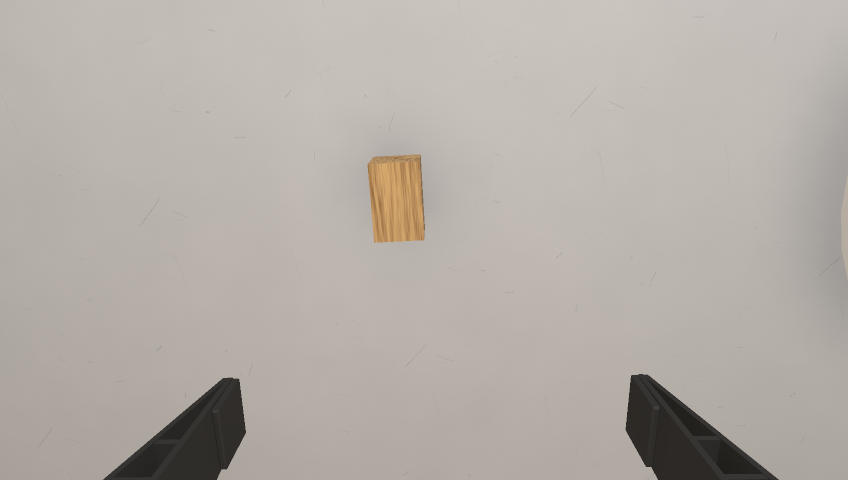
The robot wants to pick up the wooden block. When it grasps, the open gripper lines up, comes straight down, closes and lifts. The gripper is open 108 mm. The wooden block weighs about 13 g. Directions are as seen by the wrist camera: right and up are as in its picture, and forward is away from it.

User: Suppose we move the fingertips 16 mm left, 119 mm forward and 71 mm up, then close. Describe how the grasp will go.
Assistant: It's held firmly, and lifts cleanly.

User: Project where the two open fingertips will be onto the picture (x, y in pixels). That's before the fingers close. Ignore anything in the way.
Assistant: (289, 191) and (505, 188)

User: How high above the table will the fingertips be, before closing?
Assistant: 4 mm

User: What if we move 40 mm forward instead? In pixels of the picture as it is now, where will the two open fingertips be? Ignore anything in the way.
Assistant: (280, 371) and (585, 368)

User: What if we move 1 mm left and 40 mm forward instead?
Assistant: (278, 371) and (582, 368)

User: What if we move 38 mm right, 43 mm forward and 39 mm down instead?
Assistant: (388, 478) and (689, 477)

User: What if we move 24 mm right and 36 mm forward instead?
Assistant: (345, 373) and (656, 371)

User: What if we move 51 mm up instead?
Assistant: (243, 226) and (627, 221)

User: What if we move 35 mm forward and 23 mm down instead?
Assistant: (276, 440) and (589, 438)

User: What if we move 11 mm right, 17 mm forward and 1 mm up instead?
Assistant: (296, 384) and (642, 381)

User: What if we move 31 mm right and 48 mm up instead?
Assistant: (352, 234) and (738, 229)
